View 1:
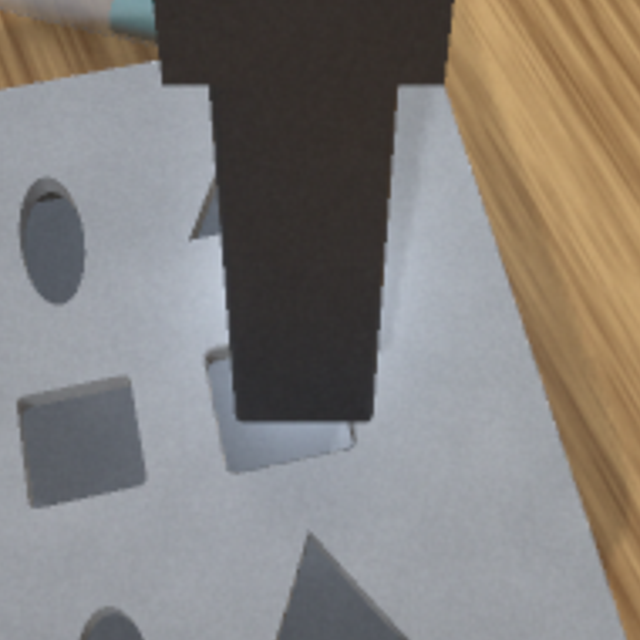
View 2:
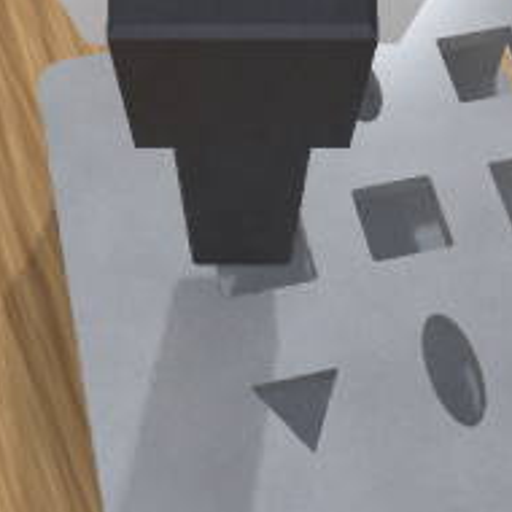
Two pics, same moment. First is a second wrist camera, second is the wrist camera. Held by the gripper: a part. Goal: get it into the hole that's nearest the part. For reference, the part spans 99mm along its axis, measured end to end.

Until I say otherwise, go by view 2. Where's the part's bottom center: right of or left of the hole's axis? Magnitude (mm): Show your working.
Bottom at (241, 218), hole at (260, 246)
Gap along the axis ≈ 11.9 mm
Pushed straight in, it lands at (241, 247)
Its miss has a component of 18.3 px left
Scale that way ≈ 5.09 px/mm
Offset = 18.3 / 5.09 = 3.6 mm
Final answer: 3.6 mm left

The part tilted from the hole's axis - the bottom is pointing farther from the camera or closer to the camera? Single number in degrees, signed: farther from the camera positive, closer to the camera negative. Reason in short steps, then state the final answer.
Bottom at (241, 218)
50 mm back along its center line: (242, 113)
If it were straight, that would be at (241, 54)
The difference has a component of 54.8 px closer to the camera
At about 5.67 px/mm, that's 54.8 / 5.67 = 9.7 mm
Its top leans asin(9.7 / 50) = 11° that way, so its bottom points farther from the camera
Final answer: 11

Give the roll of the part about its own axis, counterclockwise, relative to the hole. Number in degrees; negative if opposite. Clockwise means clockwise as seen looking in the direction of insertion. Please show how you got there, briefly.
Across its bottom, its midline runs from (198, 218) to (285, 218)
Matched to the hole, that would run from (198, 227) to (284, 209)
So it's rolled about 13° clockwise
Final answer: -13
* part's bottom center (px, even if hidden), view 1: (304, 366)
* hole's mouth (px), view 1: (279, 397)
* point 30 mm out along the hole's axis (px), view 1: (275, 318)
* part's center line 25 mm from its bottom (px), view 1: (303, 259)
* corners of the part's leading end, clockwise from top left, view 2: (198, 177), (285, 177), (286, 260), (197, 260)
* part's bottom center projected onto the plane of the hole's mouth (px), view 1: (304, 395)

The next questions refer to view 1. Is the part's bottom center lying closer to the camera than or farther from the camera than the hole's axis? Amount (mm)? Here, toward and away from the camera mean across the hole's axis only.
0.2 mm farther
